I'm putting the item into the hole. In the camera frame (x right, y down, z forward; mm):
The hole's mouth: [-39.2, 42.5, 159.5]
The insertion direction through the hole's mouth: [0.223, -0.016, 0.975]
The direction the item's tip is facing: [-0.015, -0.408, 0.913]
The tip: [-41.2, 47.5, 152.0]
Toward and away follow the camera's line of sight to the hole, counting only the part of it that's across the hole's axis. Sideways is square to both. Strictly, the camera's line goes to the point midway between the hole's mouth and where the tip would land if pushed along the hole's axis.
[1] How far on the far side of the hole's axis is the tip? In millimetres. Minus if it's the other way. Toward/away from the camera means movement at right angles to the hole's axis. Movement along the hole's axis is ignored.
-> 2.8
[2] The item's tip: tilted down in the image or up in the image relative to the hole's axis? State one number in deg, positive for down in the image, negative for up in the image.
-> -26.7
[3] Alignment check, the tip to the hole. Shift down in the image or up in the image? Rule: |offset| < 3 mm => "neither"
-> up
